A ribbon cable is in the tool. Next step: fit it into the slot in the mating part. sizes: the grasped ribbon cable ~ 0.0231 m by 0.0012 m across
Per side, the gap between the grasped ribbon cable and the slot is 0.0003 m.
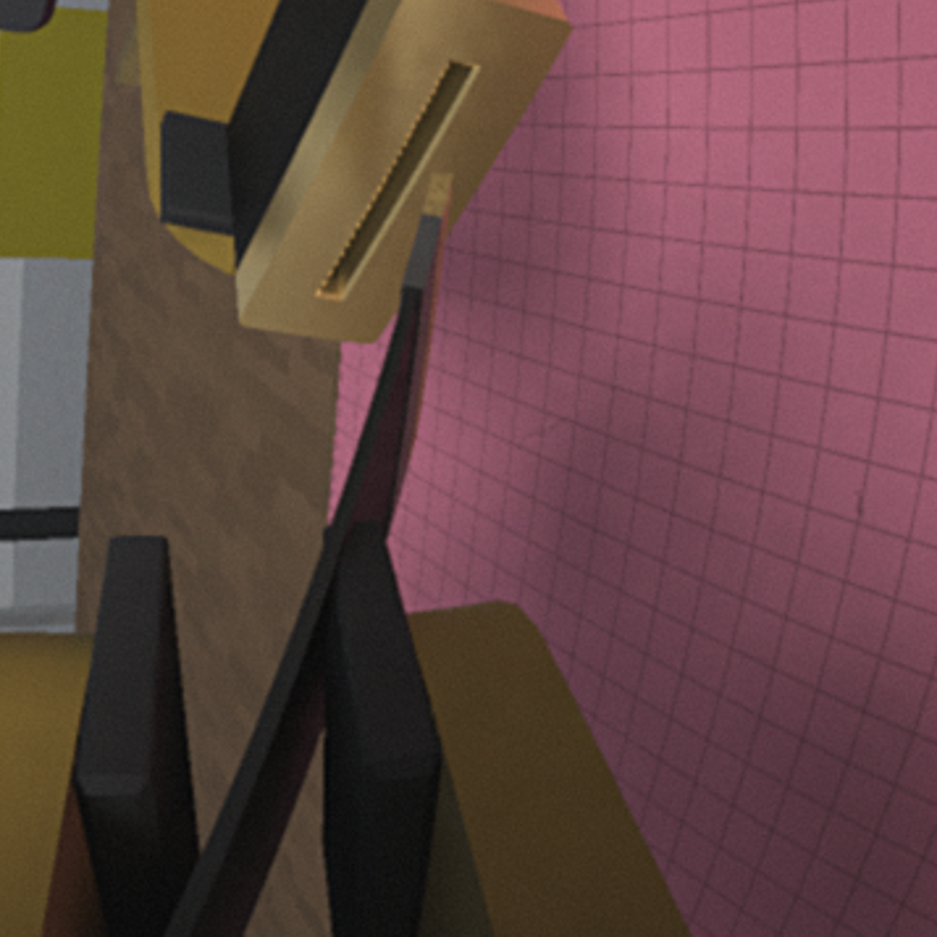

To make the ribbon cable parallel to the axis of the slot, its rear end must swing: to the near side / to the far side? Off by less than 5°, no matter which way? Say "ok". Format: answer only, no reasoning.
far side

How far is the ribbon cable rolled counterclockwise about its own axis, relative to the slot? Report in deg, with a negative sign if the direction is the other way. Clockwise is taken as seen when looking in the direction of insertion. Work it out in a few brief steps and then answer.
Across its leading end, its midline runs from (416, 317) to (434, 320)
Matched to the slot, that would run from (417, 315) to (433, 323)
So it's rolled about 21° counterclockwise
=> 21

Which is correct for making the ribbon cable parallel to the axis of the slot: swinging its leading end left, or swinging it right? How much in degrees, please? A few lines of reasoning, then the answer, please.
Leading end at (425, 319)
30 mm back along its center line: (290, 748)
If it were straight, that would be at (518, 780)
The difference has a component of 210.4 px left
At about 21.97 px/mm, that's 210.4 / 21.97 = 9.6 mm
Its rear end leans asin(9.6 / 30) = 19° that way, so its leading end points right
=> left, 19°

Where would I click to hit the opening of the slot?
(392, 193)

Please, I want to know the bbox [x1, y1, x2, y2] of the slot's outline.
[320, 63, 475, 298]

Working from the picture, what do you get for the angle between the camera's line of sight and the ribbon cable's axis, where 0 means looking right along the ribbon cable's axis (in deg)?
44°

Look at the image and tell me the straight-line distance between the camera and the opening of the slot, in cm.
7.4 cm

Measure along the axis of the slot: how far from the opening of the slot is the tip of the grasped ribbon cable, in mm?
12.0 mm

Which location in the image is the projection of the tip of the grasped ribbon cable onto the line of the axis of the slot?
(422, 321)

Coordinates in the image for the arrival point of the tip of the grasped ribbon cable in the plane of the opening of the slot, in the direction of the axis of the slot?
(394, 191)
